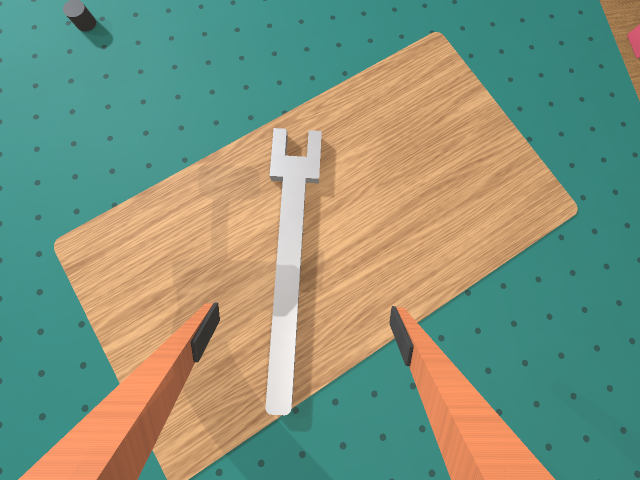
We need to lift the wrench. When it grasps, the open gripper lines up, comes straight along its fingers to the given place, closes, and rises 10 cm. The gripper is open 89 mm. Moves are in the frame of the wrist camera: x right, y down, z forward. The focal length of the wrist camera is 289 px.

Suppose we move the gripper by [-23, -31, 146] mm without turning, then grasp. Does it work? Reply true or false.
true
